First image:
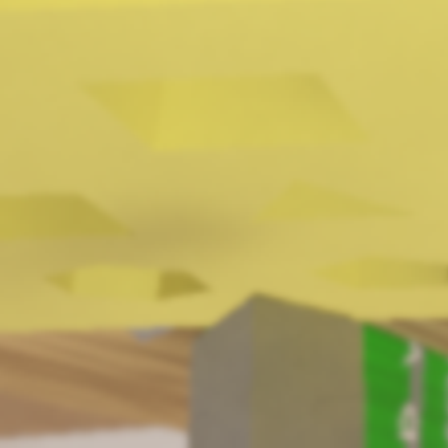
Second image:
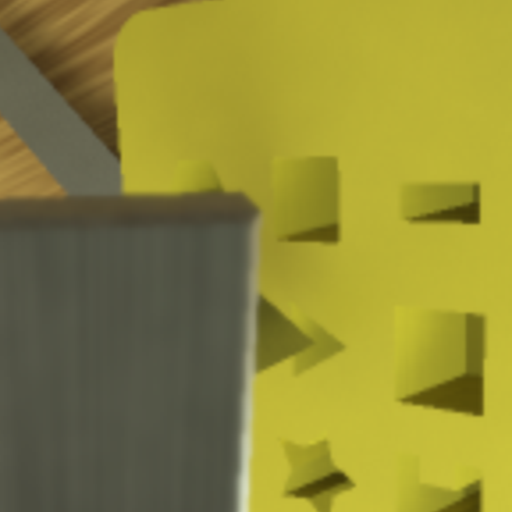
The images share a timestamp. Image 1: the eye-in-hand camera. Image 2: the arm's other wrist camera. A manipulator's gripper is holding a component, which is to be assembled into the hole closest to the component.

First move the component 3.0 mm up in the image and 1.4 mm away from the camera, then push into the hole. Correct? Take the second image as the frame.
No. That move goes the wrong way. Swing the component's tail end 6 deg up in the image, pivoting on its tip. Twist it 6 deg counterclockwise, as seen from its tail end. Move the component 3.0 mm down in the image and 1.4 mm away from the camera. Then slide it straight in.

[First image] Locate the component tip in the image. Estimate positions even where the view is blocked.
(269, 312)

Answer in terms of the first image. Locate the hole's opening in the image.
(321, 206)

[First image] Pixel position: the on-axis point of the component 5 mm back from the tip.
(268, 384)

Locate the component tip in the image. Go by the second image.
(280, 333)

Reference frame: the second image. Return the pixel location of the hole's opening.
(309, 342)

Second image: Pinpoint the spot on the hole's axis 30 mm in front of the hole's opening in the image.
(185, 382)

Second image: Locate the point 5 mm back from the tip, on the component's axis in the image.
(261, 342)

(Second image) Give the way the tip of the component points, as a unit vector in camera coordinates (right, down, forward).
[0.75, -0.37, 0.55]

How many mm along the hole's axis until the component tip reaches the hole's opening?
7.7 mm

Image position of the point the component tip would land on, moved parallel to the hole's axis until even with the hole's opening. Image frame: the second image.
(310, 323)

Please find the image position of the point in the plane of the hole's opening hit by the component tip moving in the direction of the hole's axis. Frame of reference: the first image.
(279, 206)

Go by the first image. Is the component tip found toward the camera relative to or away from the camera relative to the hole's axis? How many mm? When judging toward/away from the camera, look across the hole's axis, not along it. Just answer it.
away, 0.6 mm
